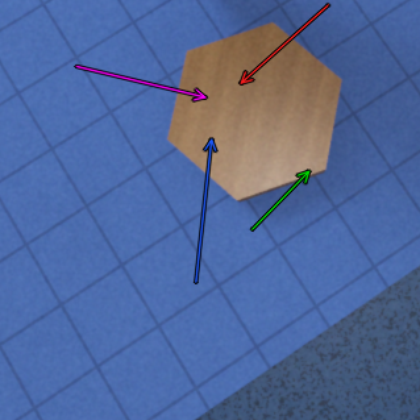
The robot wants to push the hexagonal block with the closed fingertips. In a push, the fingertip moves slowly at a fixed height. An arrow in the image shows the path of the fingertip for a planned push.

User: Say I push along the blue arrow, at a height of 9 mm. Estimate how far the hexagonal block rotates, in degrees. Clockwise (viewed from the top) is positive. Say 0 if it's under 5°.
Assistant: 19
